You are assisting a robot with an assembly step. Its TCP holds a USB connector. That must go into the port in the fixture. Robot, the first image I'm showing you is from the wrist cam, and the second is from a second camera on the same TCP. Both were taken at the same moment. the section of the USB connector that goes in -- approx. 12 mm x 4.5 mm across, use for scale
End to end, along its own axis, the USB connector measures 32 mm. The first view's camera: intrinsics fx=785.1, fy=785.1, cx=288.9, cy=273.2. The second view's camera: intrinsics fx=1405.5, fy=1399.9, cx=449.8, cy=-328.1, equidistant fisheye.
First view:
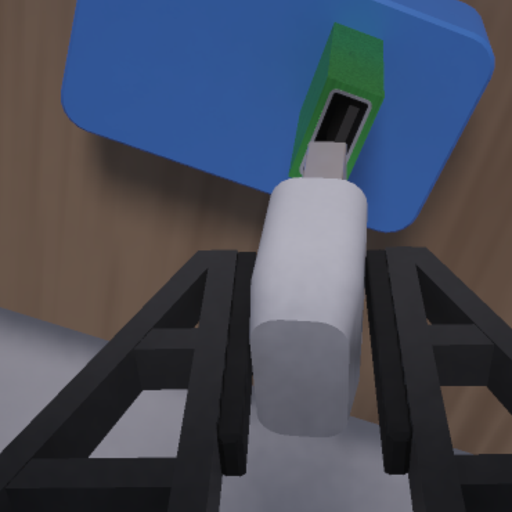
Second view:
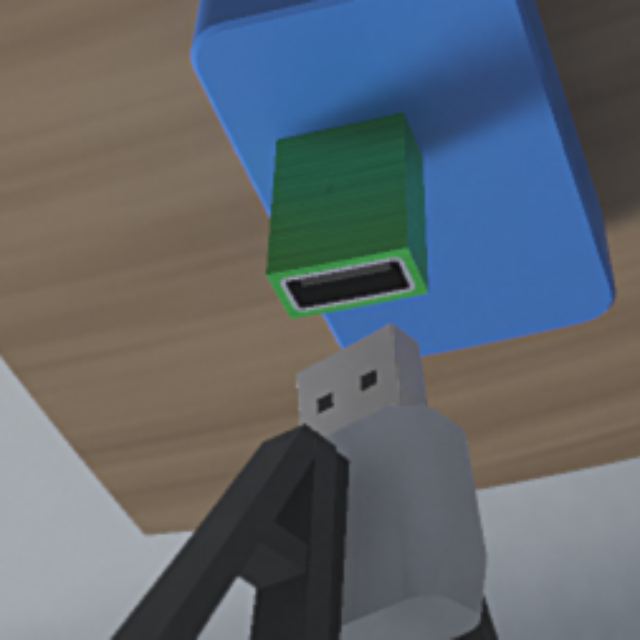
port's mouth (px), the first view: (334, 138)
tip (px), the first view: (327, 183)
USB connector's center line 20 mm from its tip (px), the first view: (312, 293)
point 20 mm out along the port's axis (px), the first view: (326, 220)
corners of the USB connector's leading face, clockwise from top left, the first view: (308, 140), (346, 141), (345, 224), (310, 223)
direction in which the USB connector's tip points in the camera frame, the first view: [0.11, -0.65, 0.76]
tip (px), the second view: (357, 357)
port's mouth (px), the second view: (347, 284)
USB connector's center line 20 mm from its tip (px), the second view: (374, 523)
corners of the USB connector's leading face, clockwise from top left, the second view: (295, 372), (391, 320), (419, 342), (324, 392)
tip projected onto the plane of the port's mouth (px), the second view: (357, 282)
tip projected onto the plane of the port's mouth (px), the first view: (331, 146)
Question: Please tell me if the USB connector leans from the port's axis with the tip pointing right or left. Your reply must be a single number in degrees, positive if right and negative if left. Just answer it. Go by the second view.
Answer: -4.4
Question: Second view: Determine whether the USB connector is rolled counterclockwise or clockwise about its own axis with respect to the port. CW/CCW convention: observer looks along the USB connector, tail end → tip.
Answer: counterclockwise
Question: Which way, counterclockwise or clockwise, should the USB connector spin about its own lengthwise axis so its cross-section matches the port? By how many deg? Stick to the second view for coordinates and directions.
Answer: 20.7° clockwise
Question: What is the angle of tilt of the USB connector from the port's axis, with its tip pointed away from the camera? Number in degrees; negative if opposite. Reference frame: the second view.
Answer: 1.5
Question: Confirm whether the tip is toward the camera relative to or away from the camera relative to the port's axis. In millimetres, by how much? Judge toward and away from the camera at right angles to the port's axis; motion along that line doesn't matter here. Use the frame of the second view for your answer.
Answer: 0 mm
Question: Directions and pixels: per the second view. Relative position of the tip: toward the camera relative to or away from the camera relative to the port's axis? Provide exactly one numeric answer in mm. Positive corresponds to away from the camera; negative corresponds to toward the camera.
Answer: 0
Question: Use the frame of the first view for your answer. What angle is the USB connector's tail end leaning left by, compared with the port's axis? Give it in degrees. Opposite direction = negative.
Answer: 1.2
